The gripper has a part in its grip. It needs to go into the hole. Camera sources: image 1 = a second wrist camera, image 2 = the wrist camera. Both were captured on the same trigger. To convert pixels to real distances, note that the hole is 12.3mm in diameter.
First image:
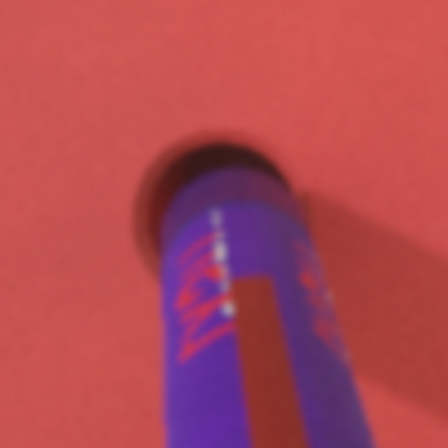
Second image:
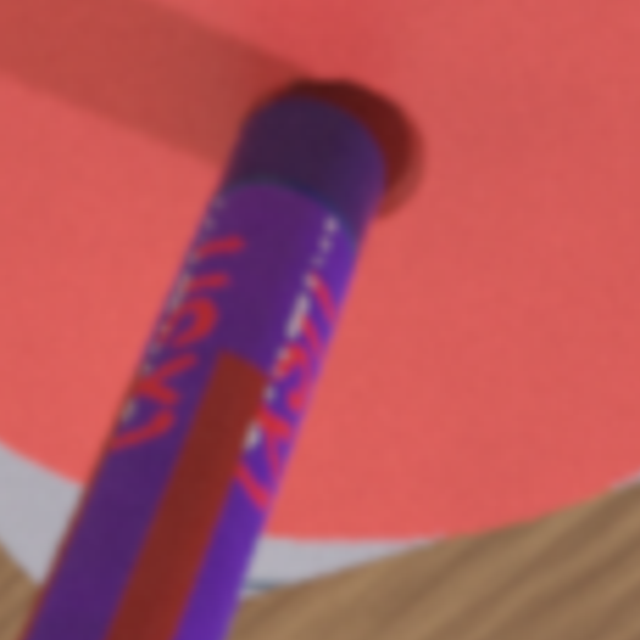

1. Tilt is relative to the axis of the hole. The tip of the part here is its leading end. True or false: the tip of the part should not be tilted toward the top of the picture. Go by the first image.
True
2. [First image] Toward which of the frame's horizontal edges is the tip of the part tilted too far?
Toward the top edge
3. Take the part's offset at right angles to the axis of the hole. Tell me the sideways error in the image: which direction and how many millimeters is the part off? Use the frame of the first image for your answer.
Right, 1.2 mm
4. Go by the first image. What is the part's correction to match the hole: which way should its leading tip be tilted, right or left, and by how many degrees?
Right, 6.6 degrees
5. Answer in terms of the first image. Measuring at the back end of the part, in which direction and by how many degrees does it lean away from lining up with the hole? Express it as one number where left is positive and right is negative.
-6.6°
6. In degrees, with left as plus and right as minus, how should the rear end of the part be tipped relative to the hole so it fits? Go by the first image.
+6.6°
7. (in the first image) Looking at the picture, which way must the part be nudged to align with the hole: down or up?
Up
